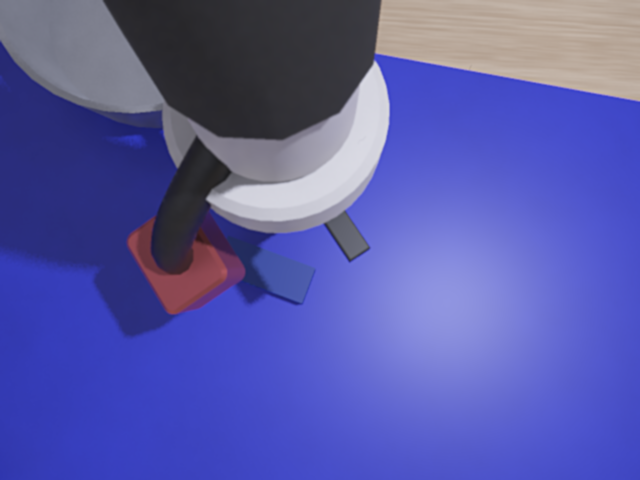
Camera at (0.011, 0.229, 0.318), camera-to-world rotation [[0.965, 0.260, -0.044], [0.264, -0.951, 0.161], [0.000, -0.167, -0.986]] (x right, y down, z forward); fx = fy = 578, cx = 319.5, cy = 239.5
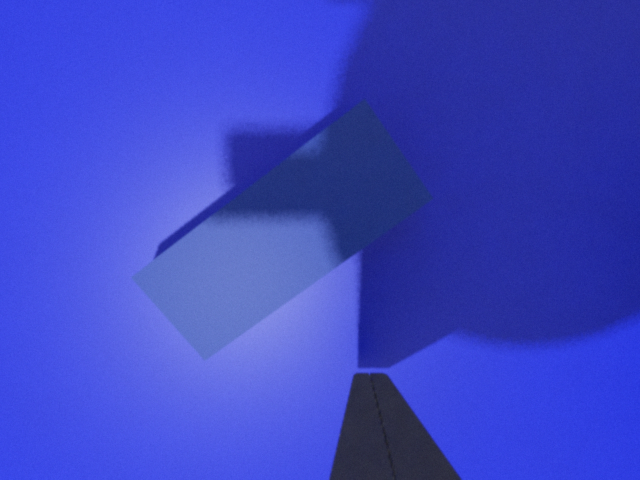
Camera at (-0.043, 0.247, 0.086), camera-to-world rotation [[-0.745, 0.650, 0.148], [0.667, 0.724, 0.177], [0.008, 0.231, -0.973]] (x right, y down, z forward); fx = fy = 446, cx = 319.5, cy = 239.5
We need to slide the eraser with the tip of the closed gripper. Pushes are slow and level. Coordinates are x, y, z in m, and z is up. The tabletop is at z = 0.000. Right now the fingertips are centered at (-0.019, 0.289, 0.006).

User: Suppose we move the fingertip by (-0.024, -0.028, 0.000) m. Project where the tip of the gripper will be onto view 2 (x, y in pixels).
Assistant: (368, 197)

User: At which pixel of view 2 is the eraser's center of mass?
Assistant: (281, 231)

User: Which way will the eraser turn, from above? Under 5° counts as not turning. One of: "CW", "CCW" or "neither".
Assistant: CCW

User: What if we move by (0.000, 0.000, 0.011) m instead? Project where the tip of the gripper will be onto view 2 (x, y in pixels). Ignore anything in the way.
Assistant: (376, 415)

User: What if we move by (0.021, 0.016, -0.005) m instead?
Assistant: (341, 474)
